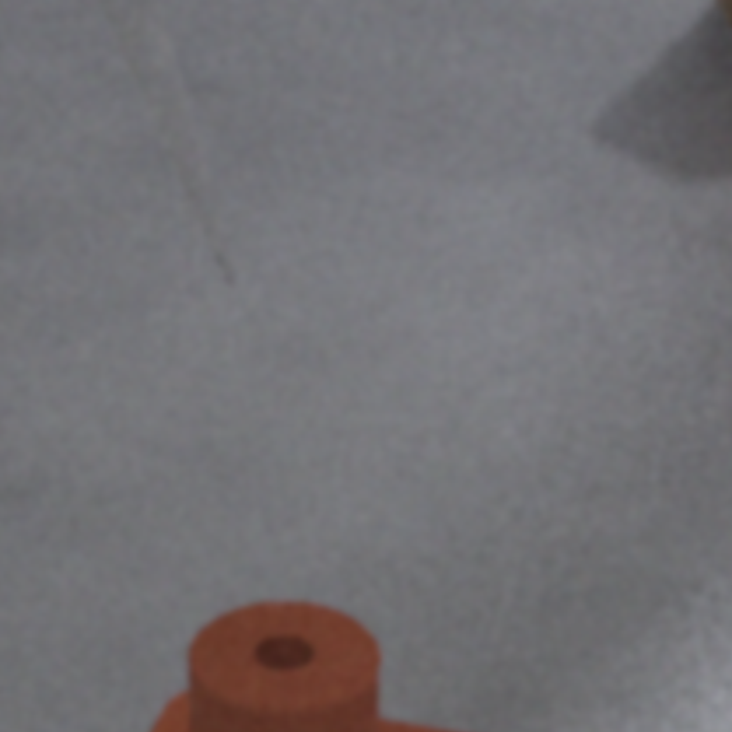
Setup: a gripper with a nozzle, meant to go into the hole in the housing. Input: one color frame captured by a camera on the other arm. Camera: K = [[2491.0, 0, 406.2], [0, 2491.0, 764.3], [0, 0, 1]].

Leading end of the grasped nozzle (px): [234, 283]
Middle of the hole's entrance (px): [283, 652]
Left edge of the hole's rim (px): [253, 653]
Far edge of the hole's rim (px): [283, 635]
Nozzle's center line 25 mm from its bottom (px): [136, 23]
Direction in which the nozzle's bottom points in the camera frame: [0.28, 0.73, 0.62]
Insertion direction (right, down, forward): [-0.02, 0.78, 0.62]
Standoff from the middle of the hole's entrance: 41 mm
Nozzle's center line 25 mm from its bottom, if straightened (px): [227, 7]
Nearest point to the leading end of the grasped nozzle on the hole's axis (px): [279, 277]
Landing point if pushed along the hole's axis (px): [243, 659]
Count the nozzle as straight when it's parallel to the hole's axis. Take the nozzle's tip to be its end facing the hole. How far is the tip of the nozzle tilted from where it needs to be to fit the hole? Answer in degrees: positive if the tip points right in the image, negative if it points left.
+17°
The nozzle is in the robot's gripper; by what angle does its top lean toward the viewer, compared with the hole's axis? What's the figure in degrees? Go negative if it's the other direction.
1
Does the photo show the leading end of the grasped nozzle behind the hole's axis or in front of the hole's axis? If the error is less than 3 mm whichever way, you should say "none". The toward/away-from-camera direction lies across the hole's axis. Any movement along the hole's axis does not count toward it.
none
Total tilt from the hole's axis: 18°
